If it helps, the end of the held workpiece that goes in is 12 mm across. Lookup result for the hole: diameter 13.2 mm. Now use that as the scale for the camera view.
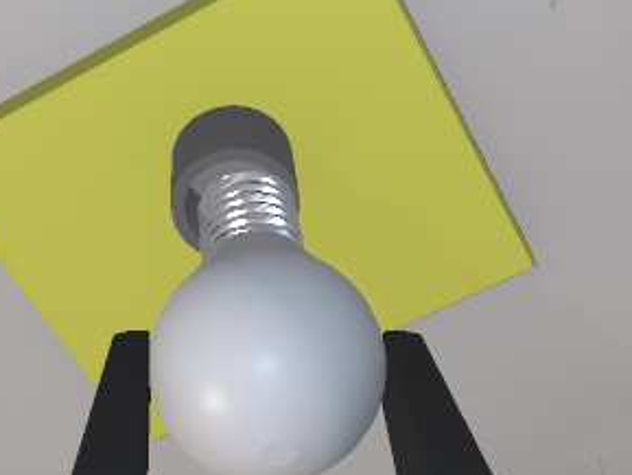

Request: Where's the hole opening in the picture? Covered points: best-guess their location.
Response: [235, 206]
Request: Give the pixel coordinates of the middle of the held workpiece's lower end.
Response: [246, 206]
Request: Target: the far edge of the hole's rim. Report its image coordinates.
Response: [239, 250]
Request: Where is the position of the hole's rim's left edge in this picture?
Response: [184, 210]
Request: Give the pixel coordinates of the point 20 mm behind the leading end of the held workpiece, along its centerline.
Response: [261, 321]
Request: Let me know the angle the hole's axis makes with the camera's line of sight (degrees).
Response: 29
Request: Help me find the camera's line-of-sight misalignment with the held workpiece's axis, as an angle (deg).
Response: 38
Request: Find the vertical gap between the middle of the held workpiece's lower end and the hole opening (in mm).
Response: 11.6
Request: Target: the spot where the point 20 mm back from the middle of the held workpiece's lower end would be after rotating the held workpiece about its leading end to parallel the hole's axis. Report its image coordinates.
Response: [254, 298]
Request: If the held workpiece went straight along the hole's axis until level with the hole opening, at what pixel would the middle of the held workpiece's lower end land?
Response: [242, 162]
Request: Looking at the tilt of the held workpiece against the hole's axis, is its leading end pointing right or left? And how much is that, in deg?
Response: 1 degree left
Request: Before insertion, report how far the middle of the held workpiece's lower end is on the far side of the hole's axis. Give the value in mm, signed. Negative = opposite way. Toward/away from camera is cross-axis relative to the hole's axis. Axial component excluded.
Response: -6.2
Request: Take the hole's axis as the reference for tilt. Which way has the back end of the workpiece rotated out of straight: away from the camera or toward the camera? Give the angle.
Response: Away from the camera, 9°
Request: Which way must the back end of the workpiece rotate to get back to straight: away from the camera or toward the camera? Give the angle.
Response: Toward the camera, 9°
